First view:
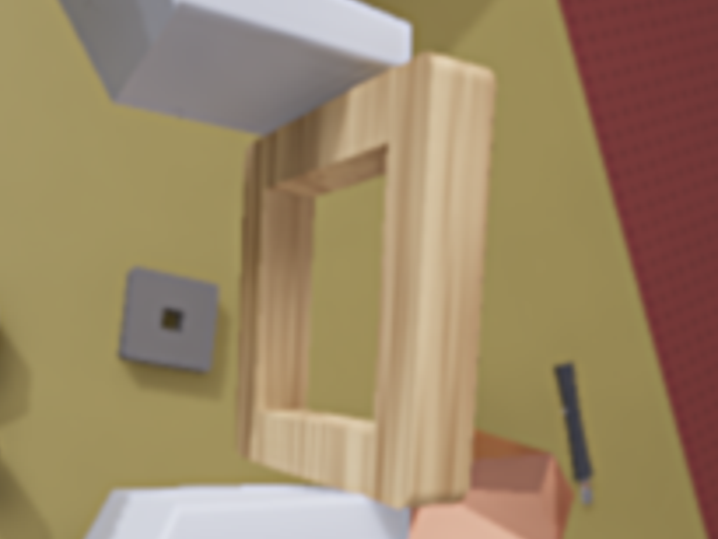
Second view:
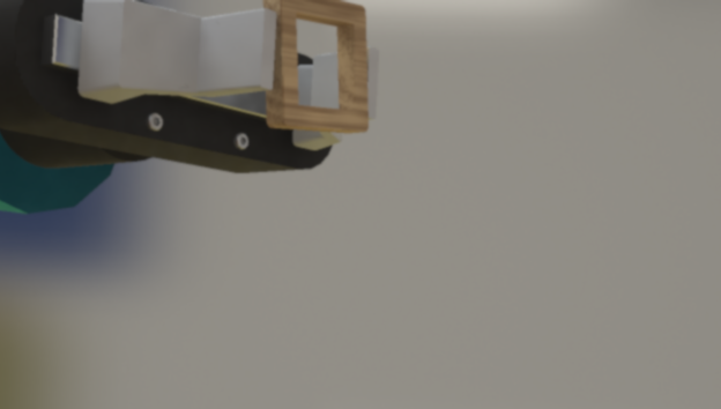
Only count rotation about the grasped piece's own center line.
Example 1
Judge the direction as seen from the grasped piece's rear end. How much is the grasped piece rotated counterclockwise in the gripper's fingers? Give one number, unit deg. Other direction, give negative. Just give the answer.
-7
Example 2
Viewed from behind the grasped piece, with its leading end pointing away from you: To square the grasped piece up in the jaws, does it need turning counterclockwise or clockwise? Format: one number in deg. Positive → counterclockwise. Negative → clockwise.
7
